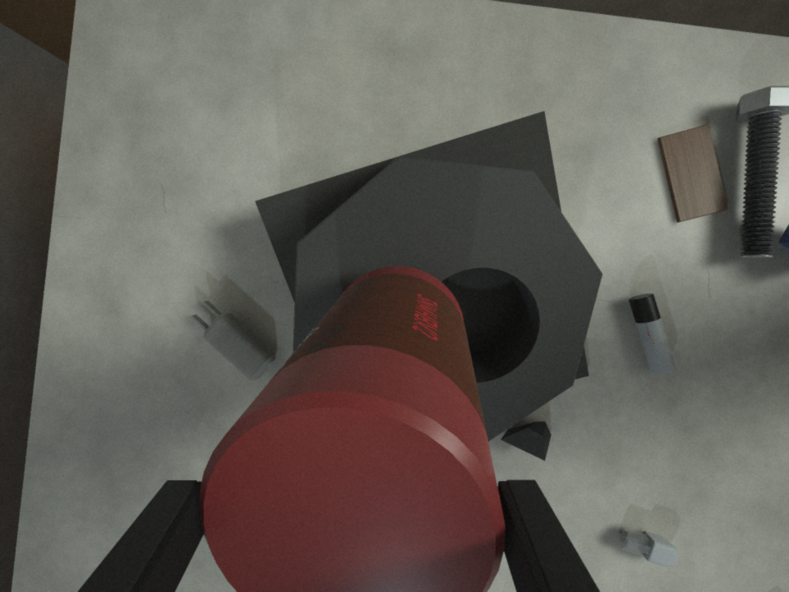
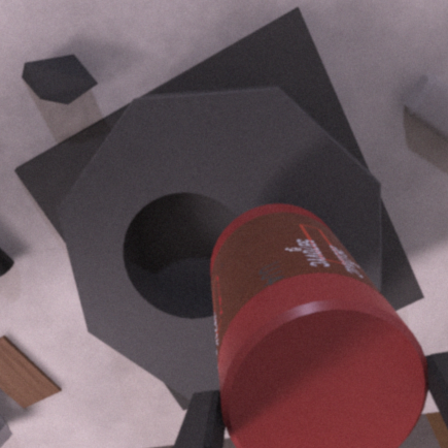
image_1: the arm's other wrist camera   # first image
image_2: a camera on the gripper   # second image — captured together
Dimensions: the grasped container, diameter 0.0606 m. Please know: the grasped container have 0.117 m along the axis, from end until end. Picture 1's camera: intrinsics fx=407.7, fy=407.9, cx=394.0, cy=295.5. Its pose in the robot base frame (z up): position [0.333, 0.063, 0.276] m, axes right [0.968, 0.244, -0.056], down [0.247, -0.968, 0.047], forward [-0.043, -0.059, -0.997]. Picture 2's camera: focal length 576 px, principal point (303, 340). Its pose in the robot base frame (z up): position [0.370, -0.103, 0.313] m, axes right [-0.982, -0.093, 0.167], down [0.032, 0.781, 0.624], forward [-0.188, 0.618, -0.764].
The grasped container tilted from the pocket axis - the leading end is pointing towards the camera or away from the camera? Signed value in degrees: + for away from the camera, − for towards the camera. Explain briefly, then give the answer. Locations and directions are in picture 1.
Leading end at (398, 328)
50 mm back along its center line: (385, 378)
If it were straight, that would be at (402, 382)
The difference has a component of 8.9 px towards the camera
At about 2.58 px/mm, that's 8.9 / 2.58 = 3.4 mm
Its tail end leans asin(3.4 / 50) = 4° that way, so its leading end points away from the camera
Answer: 4

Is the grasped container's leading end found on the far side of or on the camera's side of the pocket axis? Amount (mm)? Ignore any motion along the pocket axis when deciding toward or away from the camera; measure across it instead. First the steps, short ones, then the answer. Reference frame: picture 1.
Picture 1: leading end at (398, 328), pocket at (478, 327)
Picture 2: leading end at (276, 268), pocket at (189, 258)
Let g be the gap along the axis, d the offset away from picture 1's camera, and s the offset to the right in picture 1
s ≈ -37.1 mm
In picture 1 it looks -17.2 mm out along the axis: 0.43 g + 0.89 d + 0.18 s = -17.2
In picture 2 it looks -12.2 mm out along the axis: 0.33 g - 0.53 d + 0.78 s = -12.2
Solving: g = 17.9 mm, d = -20.5 mm
Answer: Camera's side, 20.5 mm

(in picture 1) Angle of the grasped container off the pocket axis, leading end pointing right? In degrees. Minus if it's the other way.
6

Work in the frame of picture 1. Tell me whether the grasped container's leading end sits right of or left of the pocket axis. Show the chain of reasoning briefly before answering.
Leading end at (398, 328), pocket at (478, 327)
Gap along the axis ≈ 18.1 mm
Pushed straight in, it lands at (397, 315)
Its miss has a component of 72.6 px left
Scale that way ≈ 1.96 px/mm
Offset = 72.6 / 1.96 = 37.0 mm
Answer: Left
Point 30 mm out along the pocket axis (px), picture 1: (492, 352)
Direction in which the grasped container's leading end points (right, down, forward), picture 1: [0.10, -0.27, 0.96]
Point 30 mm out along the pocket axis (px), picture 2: (180, 279)
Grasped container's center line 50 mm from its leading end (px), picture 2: (293, 310)
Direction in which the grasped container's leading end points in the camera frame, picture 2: [-0.17, -0.43, 0.89]
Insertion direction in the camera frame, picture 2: [-0.05, -0.43, 0.90]
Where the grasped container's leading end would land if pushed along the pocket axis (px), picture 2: (276, 256)

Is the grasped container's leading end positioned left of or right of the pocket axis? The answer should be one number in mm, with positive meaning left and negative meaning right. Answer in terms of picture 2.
-41.0

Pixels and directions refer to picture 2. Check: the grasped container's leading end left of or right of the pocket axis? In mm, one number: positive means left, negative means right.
-41.0

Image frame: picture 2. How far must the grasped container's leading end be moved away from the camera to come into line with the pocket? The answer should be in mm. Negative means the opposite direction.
10.5

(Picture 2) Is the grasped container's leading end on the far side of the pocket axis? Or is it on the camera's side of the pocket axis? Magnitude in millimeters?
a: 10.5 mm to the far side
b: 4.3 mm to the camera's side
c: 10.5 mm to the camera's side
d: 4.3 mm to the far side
c
